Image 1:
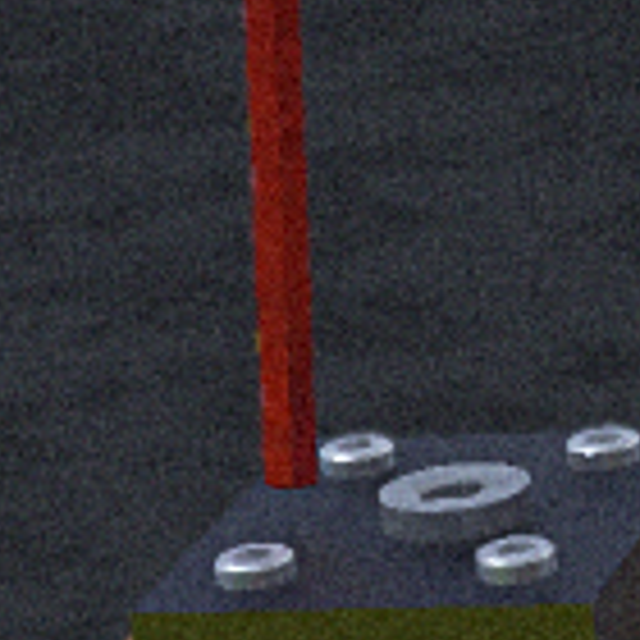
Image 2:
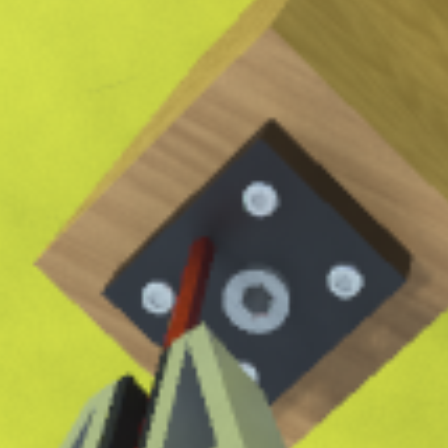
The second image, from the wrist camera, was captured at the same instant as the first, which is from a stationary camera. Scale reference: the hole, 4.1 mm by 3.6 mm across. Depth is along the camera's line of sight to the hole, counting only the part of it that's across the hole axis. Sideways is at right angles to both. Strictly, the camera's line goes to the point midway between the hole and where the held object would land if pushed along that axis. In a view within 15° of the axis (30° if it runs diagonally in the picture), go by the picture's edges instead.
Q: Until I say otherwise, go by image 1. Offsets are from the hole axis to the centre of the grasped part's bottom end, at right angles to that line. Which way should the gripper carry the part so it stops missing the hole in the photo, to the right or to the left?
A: It should carry it to the right.
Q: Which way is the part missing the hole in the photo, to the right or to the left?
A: It's missing it to the left.
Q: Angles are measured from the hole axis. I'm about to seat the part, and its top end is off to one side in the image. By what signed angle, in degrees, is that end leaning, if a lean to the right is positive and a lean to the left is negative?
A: 5.9°
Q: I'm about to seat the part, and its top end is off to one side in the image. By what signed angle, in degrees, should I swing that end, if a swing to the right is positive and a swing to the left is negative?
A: -5.9°
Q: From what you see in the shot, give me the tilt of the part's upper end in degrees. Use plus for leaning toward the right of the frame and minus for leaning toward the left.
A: 5.9°
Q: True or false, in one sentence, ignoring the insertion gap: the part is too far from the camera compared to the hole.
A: True, it is too far from the camera.
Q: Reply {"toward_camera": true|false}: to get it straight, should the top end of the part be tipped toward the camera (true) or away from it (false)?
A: {"toward_camera": true}
